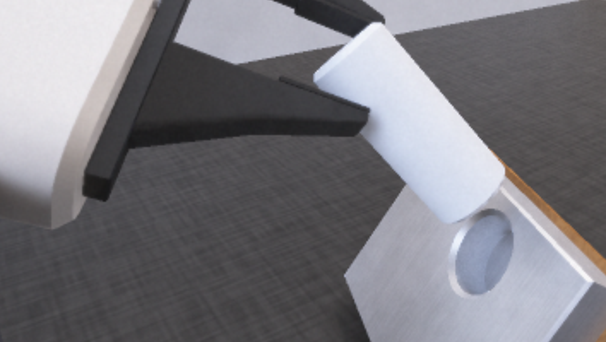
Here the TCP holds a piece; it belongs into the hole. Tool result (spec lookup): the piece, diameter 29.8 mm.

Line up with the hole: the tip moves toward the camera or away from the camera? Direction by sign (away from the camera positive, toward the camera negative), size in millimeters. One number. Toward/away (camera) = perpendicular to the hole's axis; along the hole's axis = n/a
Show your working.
Tip at (475, 197), hole at (479, 252)
Gap along the axis ≈ 15.1 mm
Pushed straight in, it lands at (504, 212)
Its miss has a component of 5.9 px toward the camera
Scale that way ≈ 1.72 px/mm
Offset = 5.9 / 1.72 = 3.4 mm
Answer: 3.4
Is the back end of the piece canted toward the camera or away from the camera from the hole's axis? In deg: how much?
15 degrees away
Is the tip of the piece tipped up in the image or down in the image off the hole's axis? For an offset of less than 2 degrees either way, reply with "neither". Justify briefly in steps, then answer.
Tip at (475, 197)
50 mm back along its center line: (383, 92)
If it were straight, that would be at (362, 139)
The difference has a component of 54.7 px up in the image
At about 3.04 px/mm, that's 54.7 / 3.04 = 18.0 mm
Its back end leans asin(18.0 / 50) = 21° that way, so its tip points down in the image
Answer: Down
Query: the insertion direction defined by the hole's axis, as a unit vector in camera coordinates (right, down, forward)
[0.73, 0.41, 0.54]
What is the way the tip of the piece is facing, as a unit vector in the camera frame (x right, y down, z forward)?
[0.63, 0.73, 0.25]
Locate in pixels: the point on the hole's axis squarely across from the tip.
(449, 239)
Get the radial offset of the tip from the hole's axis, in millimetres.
18.0
